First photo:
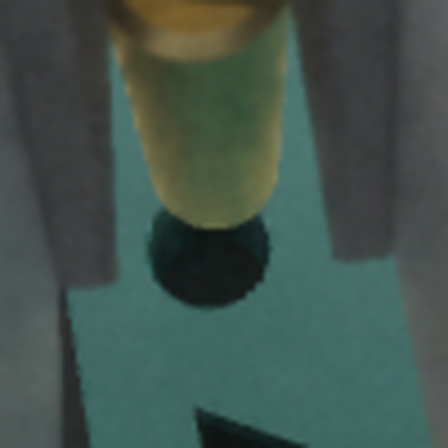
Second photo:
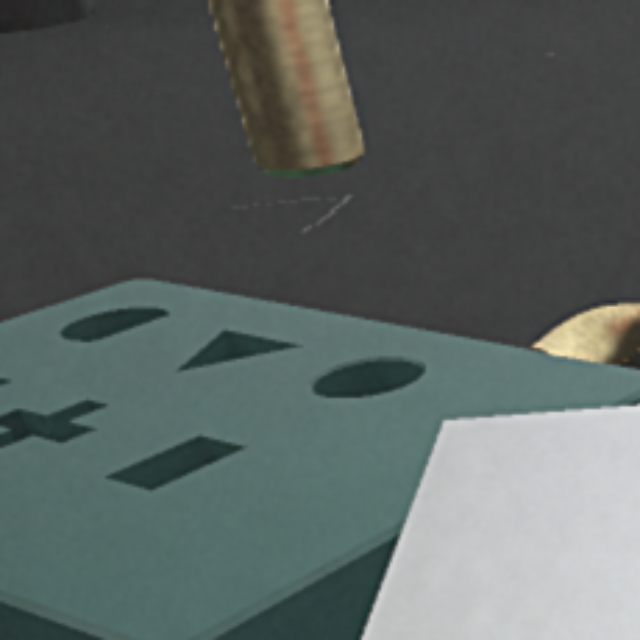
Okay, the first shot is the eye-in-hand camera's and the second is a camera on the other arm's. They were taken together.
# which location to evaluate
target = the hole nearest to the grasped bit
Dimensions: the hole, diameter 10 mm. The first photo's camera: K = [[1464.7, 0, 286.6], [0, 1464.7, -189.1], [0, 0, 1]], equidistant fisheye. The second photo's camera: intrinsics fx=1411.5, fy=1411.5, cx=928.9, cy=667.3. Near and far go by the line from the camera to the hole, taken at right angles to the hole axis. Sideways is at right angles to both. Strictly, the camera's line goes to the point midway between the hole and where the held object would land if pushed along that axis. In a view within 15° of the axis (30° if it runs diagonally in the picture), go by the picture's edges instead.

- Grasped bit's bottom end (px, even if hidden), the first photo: (214, 169)
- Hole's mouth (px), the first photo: (209, 247)
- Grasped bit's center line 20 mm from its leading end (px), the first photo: (206, 90)
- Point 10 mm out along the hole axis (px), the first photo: (205, 224)
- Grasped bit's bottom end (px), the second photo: (313, 167)
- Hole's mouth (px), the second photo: (367, 376)
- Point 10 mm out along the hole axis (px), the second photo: (339, 270)
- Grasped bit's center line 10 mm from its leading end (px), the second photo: (278, 39)
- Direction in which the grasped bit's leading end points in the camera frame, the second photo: [0.04, 0.84, 0.55]
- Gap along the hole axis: 19.4 mm
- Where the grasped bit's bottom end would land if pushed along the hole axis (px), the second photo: (371, 384)
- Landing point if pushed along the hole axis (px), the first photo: (220, 222)
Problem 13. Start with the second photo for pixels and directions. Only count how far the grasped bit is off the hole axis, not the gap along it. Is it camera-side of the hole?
Yes.
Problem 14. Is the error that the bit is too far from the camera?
No
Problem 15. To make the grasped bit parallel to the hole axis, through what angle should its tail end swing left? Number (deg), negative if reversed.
0.0
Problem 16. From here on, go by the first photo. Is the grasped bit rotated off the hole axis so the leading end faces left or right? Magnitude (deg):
0.0°
